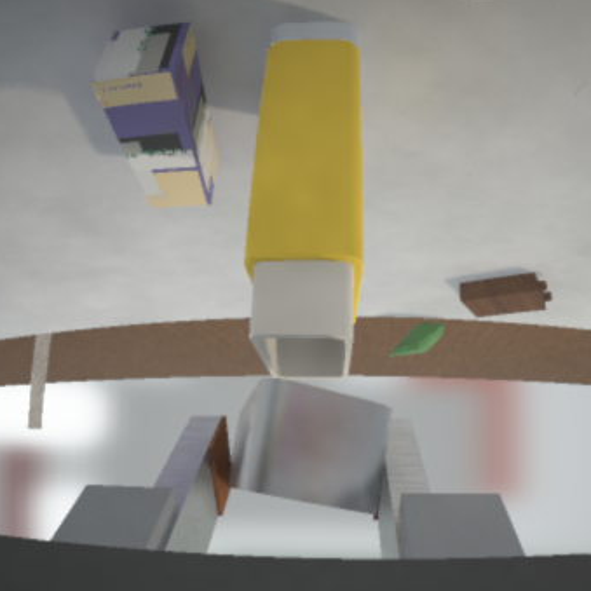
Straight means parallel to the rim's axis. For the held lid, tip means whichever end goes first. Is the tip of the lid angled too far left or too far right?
Too far right
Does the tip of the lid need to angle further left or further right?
Further left
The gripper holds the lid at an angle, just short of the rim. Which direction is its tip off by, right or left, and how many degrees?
Right, 10 degrees
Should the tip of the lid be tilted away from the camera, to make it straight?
No
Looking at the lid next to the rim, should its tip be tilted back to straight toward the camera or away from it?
Its tip should be tilted back toward the camera.
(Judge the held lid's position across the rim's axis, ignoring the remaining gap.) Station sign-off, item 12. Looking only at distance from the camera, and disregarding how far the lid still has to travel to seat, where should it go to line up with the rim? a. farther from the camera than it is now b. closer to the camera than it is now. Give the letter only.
a
